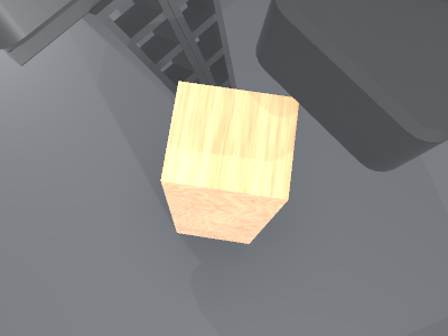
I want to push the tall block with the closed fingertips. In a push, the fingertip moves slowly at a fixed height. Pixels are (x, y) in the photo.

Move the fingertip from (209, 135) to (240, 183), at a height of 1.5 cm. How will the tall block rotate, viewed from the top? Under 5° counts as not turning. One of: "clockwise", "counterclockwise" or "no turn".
clockwise
